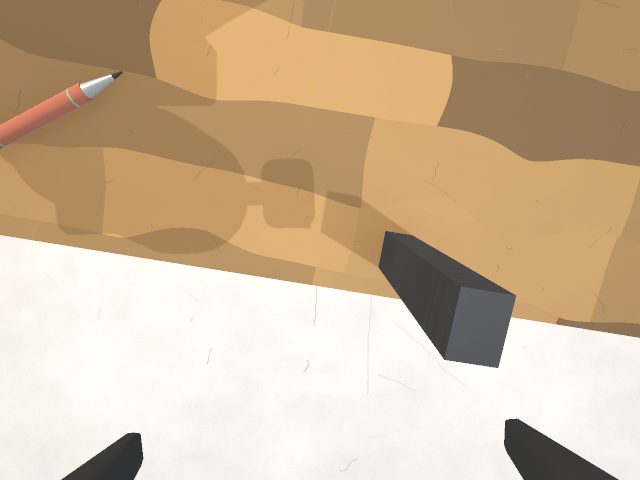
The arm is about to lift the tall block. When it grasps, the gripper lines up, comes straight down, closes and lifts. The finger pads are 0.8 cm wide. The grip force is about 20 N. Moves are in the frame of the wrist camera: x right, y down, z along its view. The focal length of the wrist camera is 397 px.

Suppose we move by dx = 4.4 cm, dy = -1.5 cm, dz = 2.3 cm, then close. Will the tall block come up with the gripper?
No

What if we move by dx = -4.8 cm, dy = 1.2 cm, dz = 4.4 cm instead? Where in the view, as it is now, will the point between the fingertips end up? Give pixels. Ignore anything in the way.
[172, 408]

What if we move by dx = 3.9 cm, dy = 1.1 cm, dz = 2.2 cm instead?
[472, 441]

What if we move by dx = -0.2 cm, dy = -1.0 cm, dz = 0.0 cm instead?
[312, 392]

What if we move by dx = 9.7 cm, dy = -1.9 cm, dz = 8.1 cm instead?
[557, 293]

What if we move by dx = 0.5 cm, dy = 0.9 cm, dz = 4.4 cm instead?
[336, 397]

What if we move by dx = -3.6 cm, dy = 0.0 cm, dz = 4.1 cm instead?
[207, 373]

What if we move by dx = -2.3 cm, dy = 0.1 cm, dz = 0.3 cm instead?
[218, 438]
